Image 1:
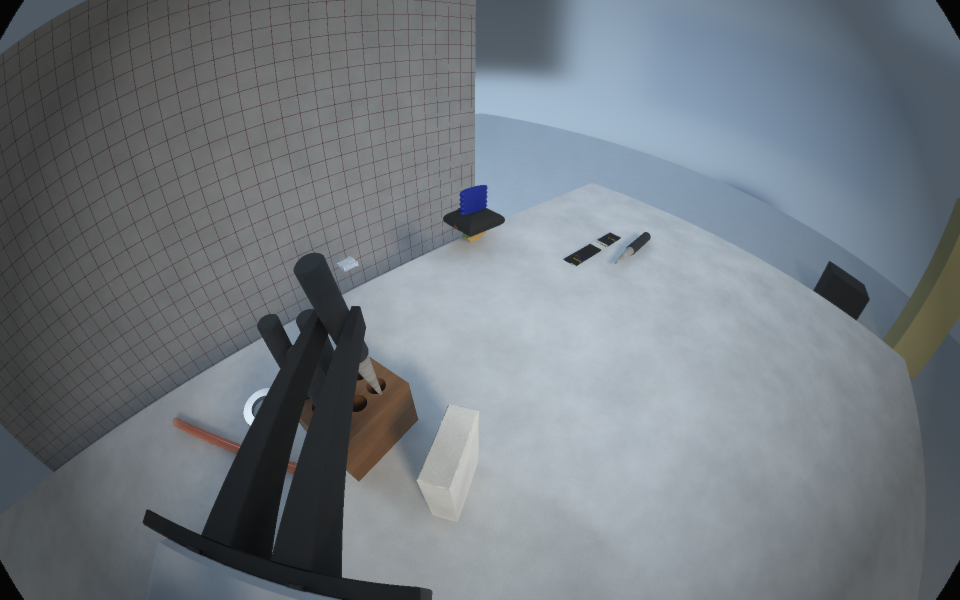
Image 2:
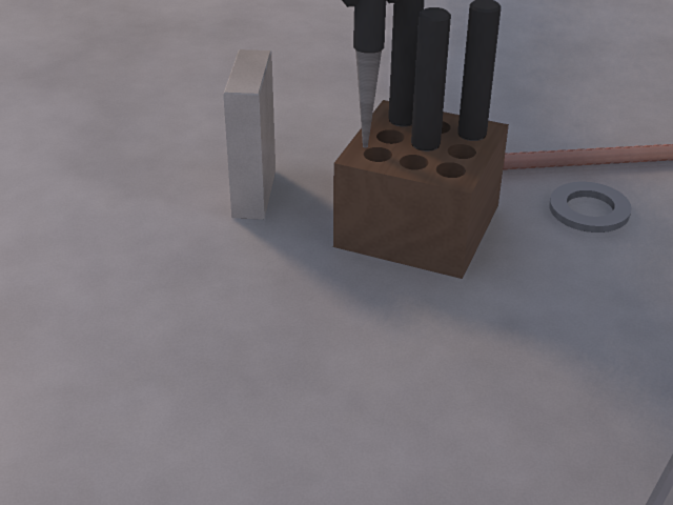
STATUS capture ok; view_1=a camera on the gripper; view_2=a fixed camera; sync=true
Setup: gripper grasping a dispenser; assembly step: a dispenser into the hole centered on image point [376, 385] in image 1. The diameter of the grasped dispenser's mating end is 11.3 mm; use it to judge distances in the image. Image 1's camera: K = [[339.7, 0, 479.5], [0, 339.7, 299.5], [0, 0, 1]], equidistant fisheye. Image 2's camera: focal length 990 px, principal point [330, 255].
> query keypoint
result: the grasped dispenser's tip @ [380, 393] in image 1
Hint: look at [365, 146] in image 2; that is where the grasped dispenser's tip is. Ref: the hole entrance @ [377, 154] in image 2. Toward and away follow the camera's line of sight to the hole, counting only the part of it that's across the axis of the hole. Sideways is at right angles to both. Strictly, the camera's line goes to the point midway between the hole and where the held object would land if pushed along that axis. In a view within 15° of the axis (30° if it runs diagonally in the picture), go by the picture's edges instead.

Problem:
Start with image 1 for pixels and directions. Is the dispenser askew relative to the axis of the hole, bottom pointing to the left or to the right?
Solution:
right
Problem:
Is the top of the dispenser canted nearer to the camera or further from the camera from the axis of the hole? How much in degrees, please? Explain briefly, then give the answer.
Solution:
Bottom at [380, 393]
50 mm back along its center line: [353, 348]
If it were straight, that would be at [360, 336]
The difference has a component of 7.9 px nearer to the camera
At about 1.39 px/mm, that's 7.9 / 1.39 = 5.7 mm
Its top leans asin(5.7 / 50) = 7° that way, so its bottom points further from the camera
Final answer: nearer, 7 deg
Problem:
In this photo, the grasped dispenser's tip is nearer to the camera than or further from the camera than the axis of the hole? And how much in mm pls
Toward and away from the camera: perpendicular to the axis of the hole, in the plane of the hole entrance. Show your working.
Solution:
Image 1: bottom at [380, 393], hole at [376, 385]
Image 2: bottom at [365, 146], hole at [377, 154]
Let g be the gap along the axis, d the offset away from image 1's camera, and s the offset to the right in image 1
s ≈ 1.0 mm
In image 1 it looks -5.2 mm out along the axis: 0.62 g + 0.78 d = -5.2
In image 2 it looks 3.2 mm out along the axis: 0.86 g - 0.38 d - 0.35 s = 3.2
Solving: g = 0.9 mm, d = -7.4 mm
Final answer: nearer, 7.4 mm
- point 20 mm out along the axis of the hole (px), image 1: [368, 365]
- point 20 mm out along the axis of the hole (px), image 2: [379, 114]
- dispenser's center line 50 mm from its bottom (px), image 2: [369, 36]
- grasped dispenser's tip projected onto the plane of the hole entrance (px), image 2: [365, 148]
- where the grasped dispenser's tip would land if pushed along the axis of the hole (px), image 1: [380, 394]
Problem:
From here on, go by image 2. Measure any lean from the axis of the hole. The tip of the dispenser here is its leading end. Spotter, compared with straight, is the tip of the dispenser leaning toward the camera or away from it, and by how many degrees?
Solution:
Toward the camera, 9°
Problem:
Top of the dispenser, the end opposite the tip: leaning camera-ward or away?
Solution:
Away
